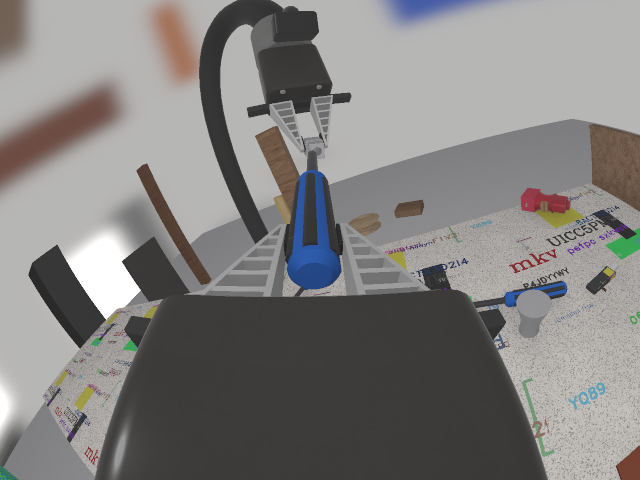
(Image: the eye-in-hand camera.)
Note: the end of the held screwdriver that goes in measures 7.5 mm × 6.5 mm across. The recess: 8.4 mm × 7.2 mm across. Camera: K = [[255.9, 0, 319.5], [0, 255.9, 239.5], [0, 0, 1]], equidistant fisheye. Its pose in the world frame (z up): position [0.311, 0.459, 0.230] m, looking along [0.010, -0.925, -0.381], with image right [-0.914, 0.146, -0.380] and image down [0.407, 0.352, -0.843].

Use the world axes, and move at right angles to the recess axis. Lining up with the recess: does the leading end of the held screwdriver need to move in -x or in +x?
-x
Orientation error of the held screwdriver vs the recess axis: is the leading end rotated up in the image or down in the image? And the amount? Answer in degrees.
up, 1°
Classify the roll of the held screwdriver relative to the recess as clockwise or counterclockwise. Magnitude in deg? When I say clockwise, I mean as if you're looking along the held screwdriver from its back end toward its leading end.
Unclear from this view: somewhere between 17° clockwise and 10° counterclockwise. I'd look again from closer, or from another side.
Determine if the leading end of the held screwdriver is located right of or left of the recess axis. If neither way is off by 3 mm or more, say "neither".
left
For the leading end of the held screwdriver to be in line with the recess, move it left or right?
right
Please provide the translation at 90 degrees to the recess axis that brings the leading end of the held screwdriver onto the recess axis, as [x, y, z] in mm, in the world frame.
[-5.8, -0.4, -1.6]
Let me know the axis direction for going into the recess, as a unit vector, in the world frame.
[0.00, -0.98, 0.22]
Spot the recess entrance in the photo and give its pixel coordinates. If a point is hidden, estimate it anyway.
[317, 151]
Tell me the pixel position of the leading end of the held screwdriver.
[312, 154]
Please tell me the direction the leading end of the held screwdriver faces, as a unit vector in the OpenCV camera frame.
[-0.03, -0.56, 0.83]
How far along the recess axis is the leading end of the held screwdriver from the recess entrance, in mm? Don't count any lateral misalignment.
Can't tell exactly from this far: about 0 to 21 mm. A closer look would settle it.
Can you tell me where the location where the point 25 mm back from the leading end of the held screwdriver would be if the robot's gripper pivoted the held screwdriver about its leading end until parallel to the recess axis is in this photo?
[319, 162]
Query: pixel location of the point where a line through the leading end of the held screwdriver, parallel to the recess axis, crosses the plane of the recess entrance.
[310, 152]
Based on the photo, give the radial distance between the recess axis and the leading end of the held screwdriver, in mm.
6 mm
